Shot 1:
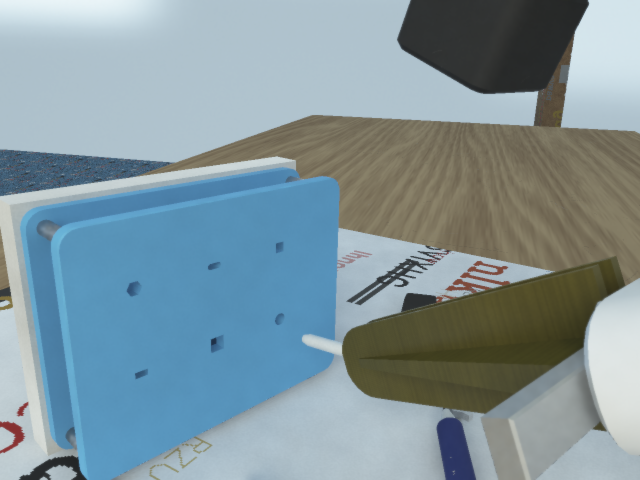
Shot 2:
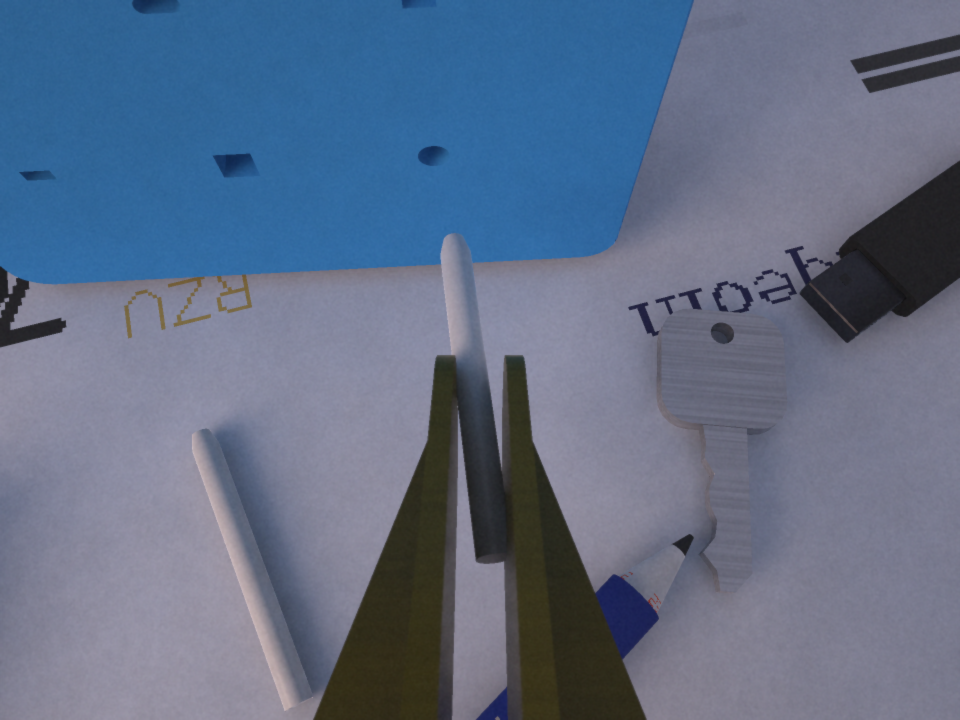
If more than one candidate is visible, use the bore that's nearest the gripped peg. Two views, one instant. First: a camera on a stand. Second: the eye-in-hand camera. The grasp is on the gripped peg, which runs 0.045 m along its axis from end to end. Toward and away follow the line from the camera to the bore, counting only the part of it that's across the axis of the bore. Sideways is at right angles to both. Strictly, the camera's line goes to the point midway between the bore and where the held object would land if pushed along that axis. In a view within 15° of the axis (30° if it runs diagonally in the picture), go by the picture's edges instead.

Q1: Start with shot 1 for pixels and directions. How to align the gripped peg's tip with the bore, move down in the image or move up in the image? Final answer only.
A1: up
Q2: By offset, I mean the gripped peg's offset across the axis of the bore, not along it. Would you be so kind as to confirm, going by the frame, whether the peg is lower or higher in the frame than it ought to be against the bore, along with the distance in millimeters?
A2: Lower, 2.2 mm
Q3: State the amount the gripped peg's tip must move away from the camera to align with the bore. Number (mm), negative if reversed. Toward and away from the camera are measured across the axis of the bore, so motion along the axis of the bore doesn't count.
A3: -4.4
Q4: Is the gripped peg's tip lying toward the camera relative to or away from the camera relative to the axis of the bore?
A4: away
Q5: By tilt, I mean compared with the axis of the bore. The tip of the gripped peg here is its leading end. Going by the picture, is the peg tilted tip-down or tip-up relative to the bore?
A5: tip-down
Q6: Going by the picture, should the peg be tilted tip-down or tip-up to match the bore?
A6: tip-up
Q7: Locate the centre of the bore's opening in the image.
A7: (279, 319)
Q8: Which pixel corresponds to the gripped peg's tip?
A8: (304, 338)
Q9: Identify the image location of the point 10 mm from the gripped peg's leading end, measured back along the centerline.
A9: (325, 344)
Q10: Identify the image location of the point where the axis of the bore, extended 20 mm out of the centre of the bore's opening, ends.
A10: (317, 338)
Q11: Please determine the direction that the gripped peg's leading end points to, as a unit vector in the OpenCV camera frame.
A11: [-0.75, -0.10, 0.66]
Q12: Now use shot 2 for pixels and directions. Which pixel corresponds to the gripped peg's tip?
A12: (453, 239)
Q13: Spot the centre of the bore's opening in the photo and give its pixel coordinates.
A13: (433, 156)
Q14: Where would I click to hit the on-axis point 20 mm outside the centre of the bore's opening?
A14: (439, 281)
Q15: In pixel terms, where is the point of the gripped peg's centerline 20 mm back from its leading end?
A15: (469, 362)
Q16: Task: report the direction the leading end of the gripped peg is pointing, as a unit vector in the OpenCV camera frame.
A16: [-0.12, -0.87, 0.48]
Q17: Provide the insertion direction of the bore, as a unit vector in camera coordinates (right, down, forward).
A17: [-0.06, -0.93, 0.37]
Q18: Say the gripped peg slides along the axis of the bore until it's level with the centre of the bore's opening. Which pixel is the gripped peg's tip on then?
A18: (450, 174)
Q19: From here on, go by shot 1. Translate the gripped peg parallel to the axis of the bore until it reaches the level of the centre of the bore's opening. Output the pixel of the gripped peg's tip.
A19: (284, 328)
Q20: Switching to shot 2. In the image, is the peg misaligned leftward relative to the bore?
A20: No
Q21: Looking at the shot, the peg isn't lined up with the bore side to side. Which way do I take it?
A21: Left
